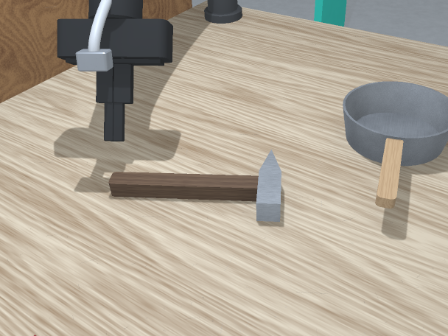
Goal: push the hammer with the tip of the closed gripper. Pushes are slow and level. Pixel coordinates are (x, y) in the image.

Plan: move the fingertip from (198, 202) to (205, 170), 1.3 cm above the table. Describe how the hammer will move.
It slides, and turns clockwise by about 35° (seen from above).
